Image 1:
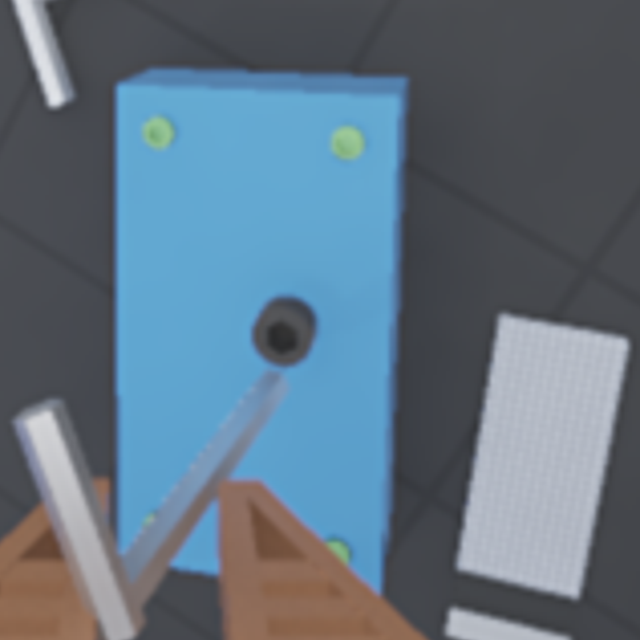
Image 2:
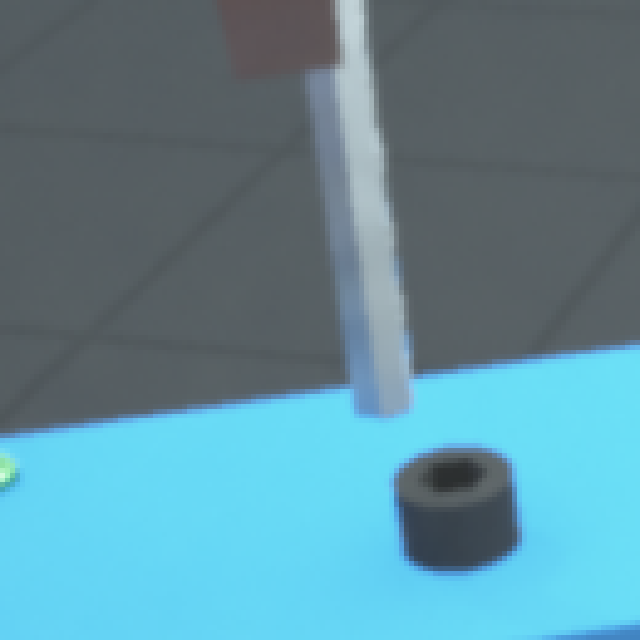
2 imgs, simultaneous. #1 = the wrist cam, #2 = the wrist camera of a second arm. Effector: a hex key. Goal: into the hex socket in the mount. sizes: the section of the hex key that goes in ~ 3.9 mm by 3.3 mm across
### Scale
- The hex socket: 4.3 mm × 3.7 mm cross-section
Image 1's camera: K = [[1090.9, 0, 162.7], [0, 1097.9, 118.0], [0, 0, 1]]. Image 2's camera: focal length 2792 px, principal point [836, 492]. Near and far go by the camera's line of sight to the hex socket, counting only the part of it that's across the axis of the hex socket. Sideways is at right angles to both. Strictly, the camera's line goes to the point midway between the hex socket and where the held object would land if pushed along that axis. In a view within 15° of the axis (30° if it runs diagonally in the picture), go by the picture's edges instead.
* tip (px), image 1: [273, 383]
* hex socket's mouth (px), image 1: [281, 338]
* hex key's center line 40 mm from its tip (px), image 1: [136, 573]
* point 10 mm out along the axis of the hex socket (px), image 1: [265, 370]
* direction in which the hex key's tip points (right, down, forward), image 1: [0.36, -0.15, 0.92]
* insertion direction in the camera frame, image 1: [0.27, -0.16, 0.95]
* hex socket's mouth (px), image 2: [452, 475]
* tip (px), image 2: [384, 409]
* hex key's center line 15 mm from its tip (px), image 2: [351, 166]
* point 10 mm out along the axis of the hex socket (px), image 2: [433, 328]
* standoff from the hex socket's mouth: 5.2 mm
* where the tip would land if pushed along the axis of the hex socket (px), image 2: [395, 485]
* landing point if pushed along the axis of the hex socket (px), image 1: [281, 366]
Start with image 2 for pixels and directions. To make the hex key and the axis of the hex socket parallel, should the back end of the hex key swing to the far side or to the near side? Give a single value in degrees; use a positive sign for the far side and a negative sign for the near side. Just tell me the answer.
-5
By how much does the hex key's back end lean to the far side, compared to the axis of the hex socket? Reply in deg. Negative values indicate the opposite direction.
5
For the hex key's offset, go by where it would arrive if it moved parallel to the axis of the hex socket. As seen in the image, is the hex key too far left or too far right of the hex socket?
Too far left
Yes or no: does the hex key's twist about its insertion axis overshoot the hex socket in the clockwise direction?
No
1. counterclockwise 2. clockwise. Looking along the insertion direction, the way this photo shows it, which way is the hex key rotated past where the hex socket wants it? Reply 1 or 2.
1
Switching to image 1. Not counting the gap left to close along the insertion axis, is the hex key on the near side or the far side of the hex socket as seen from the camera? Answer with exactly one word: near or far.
far
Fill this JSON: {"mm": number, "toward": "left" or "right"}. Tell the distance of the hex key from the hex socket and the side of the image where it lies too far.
{"mm": 1.4, "toward": "right"}
